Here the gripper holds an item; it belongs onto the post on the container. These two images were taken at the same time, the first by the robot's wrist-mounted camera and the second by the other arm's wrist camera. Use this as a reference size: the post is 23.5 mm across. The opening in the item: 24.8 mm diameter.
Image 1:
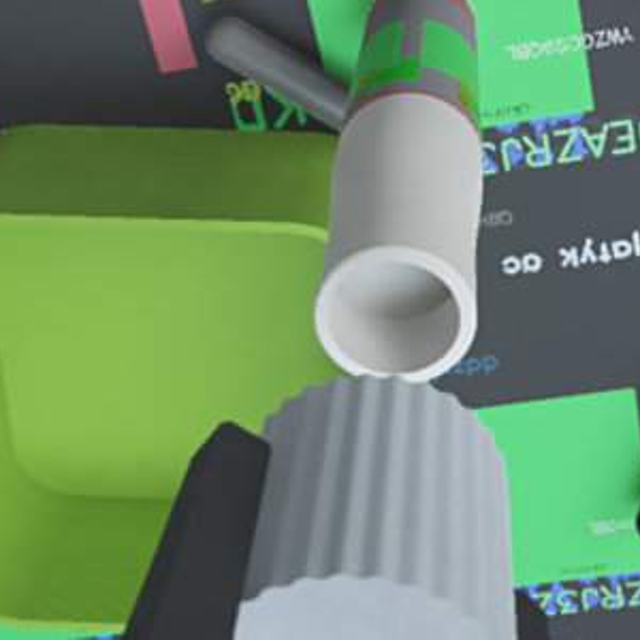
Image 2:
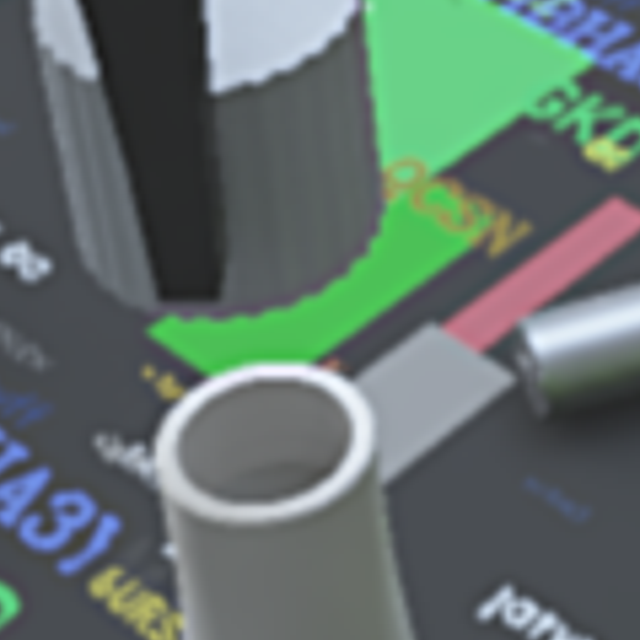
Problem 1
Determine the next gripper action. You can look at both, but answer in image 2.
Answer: It's lined up and straight, so slide it straight on.
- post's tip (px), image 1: (394, 319)
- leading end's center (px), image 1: (375, 481)
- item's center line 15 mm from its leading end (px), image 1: (365, 585)
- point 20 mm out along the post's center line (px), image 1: (385, 410)
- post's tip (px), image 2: (265, 439)
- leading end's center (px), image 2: (233, 216)
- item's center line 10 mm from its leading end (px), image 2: (222, 140)
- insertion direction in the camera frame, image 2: [0.01, 0.80, 0.60]
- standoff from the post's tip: 32 mm
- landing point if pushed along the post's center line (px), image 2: (269, 440)
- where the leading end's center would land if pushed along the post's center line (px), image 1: (391, 320)
